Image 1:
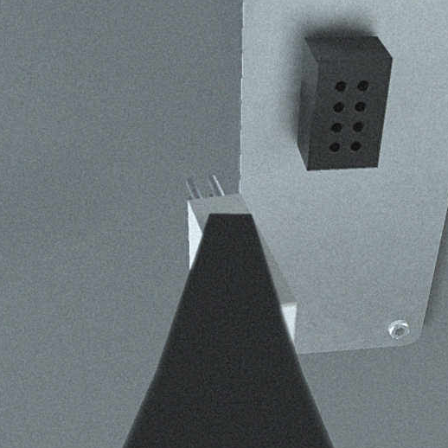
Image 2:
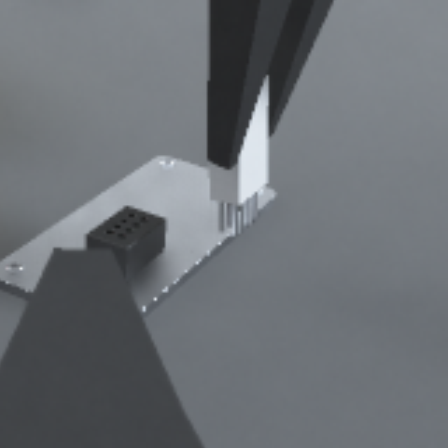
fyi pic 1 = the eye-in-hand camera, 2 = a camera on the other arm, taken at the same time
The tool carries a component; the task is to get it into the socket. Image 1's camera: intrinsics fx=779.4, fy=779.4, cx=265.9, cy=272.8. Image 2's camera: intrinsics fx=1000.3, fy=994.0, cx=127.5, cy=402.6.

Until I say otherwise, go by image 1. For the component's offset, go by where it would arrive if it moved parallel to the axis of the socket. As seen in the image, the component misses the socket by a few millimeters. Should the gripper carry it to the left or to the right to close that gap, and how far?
To the right, 26.9 mm
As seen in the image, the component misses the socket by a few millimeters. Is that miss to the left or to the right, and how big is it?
To the left, 26.9 mm
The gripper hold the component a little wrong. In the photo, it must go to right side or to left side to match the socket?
Right side
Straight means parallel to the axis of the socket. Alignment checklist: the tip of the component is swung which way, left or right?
left
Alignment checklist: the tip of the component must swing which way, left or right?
right
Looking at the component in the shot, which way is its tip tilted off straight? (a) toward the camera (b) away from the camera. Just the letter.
a
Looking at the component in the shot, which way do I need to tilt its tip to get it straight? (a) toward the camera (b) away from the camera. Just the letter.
b
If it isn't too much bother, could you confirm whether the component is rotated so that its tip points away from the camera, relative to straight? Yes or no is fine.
No
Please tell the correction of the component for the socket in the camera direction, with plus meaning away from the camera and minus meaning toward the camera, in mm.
-6.1 mm
